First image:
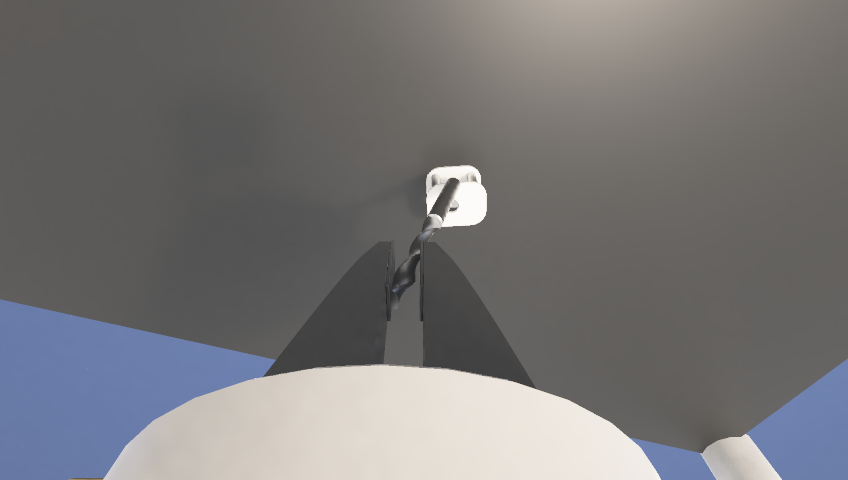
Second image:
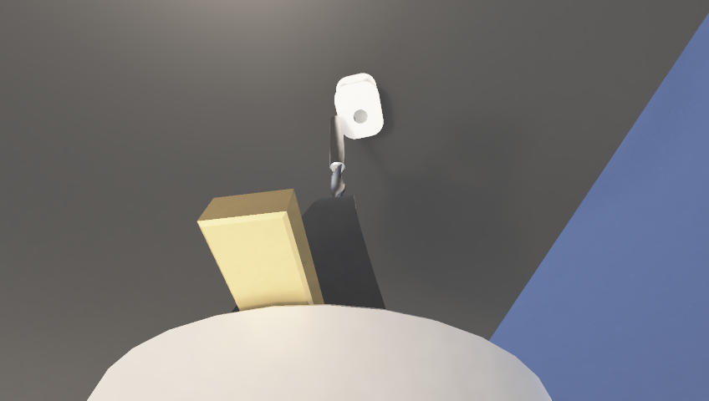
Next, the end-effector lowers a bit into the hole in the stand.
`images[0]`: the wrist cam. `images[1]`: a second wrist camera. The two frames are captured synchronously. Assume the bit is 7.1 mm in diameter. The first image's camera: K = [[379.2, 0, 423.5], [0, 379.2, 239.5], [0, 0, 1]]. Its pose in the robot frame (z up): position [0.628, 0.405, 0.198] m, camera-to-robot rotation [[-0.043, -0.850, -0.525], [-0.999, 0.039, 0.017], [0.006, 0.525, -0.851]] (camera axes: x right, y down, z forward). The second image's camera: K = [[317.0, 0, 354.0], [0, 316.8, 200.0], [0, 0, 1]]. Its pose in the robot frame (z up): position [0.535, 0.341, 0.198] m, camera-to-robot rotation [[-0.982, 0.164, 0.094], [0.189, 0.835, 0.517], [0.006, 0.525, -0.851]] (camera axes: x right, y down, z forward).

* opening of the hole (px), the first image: (451, 206)
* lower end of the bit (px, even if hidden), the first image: (453, 183)
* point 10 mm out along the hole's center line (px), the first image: (452, 215)
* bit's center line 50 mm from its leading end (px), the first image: (427, 234)
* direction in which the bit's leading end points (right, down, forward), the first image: [0.26, -0.51, 0.82]
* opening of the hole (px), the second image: (360, 116)
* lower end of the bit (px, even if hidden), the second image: (336, 120)
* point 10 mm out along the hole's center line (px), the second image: (360, 122)
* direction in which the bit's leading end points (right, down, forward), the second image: [-0.05, -0.73, 0.68]
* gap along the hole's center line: 2.3 mm
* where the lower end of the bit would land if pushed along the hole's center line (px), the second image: (336, 119)
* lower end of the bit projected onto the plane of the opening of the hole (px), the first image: (453, 181)
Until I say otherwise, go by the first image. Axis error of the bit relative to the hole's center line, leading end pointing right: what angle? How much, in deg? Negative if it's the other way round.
15
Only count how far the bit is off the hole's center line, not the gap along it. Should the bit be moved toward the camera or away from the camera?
away from the camera
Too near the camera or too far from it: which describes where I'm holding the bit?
Too near the camera.
